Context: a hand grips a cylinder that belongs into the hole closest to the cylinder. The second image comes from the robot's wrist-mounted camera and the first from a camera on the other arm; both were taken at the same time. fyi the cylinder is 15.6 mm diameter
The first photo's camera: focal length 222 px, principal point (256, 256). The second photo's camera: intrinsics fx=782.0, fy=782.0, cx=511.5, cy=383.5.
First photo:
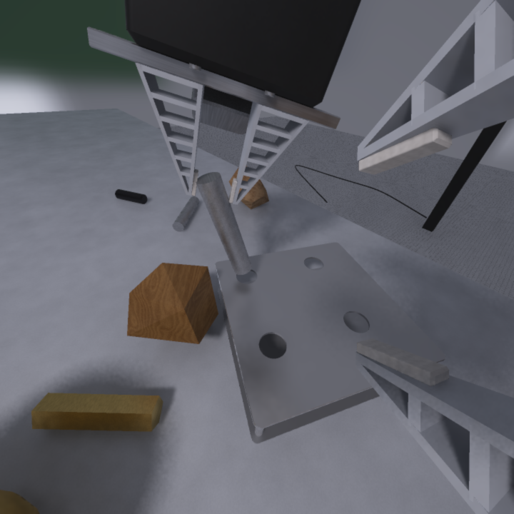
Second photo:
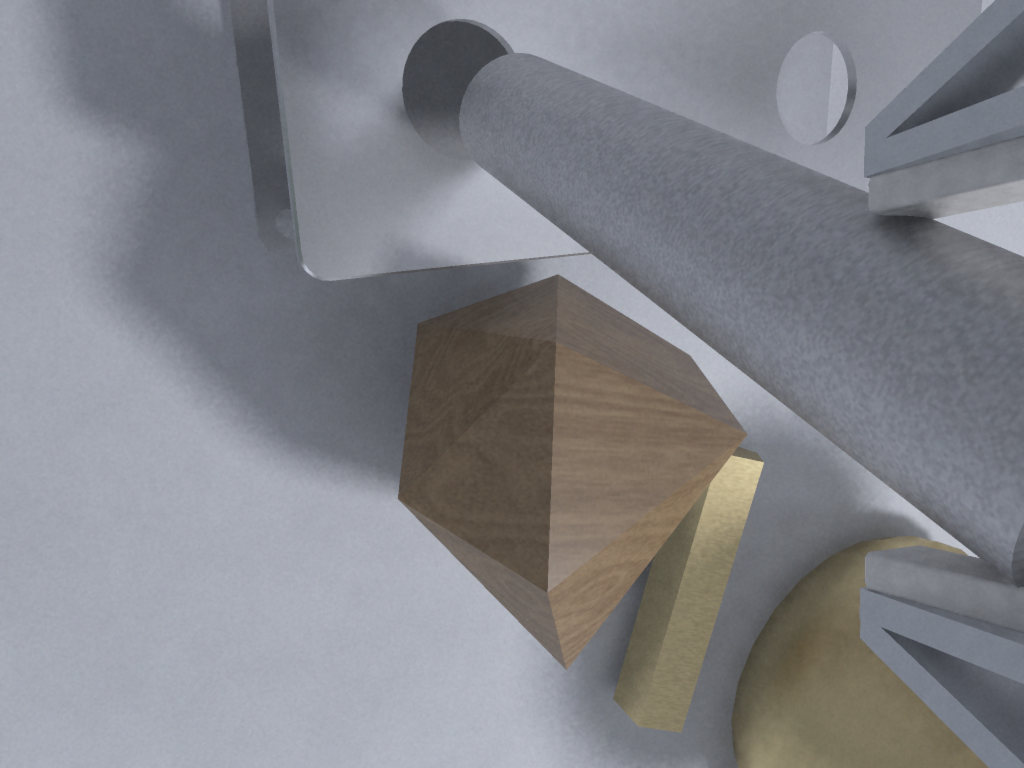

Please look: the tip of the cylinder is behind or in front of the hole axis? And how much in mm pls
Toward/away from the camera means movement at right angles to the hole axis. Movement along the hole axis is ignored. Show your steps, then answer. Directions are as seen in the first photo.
The first photo: tip at (242, 267), hole at (246, 276)
The second photo: tip at (515, 117), hole at (466, 91)
Let g be the gap along the axis, d the offset away from the first photo's camera, and s the offset to the right in the first photo
s ≈ -3.5 mm
In the first photo it looks 6.7 mm out along the axis: 0.7 g + 0.71 d + 0.01 s = 6.7
In the second photo it looks 5.7 mm out along the axis: 0.39 g - 0.83 d + 0.4 s = 5.7
Solving: g = 12.4 mm, d = -2.7 mm
Answer: in front, 2.7 mm
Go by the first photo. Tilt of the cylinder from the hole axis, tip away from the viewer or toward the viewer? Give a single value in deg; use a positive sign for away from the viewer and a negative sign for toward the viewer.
2
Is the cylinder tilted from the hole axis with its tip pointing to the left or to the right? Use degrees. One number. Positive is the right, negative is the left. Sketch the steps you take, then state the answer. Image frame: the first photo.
Tip at (242, 267)
50 mm back along its center line: (223, 219)
If it were straight, that would be at (243, 215)
The difference has a component of 19.2 px to the left
At about 1.44 px/mm, that's 19.2 / 1.44 = 13.3 mm
Its tail end leans asin(13.3 / 50) = 15° that way, so its tip points to the right
Answer: 15
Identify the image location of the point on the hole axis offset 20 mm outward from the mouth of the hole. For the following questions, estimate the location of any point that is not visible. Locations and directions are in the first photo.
(247, 259)
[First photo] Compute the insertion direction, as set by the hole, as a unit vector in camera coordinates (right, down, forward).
[-0.04, 0.76, 0.65]
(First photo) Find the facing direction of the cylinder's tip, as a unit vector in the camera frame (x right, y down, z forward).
[0.22, 0.71, 0.67]
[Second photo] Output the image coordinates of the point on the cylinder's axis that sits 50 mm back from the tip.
(758, 259)
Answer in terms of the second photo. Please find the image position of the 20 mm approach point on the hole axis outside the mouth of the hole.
(529, 77)
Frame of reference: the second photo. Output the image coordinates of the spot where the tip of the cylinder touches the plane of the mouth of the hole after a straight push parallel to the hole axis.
(478, 121)
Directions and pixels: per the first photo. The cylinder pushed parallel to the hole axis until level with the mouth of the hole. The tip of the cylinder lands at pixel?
(242, 278)
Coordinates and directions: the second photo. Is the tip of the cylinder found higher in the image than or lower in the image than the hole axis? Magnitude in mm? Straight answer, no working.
lower, 4.3 mm
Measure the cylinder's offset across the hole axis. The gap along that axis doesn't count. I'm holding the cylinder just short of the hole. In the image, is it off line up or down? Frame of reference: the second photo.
down
